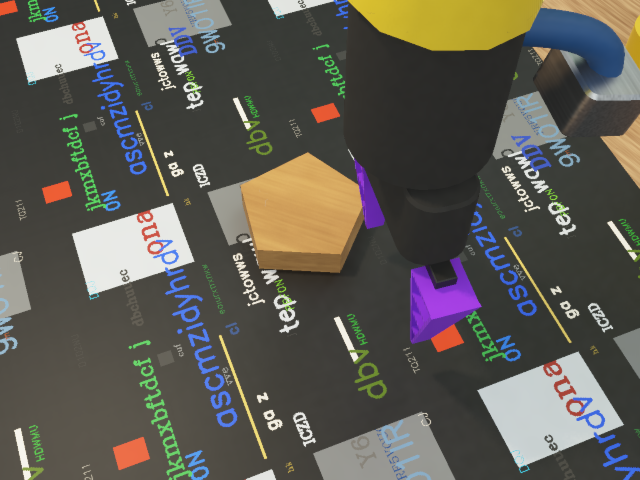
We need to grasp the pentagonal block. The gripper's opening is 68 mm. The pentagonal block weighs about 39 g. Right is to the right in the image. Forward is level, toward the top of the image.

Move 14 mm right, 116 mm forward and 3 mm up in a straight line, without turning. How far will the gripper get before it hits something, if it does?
All the way
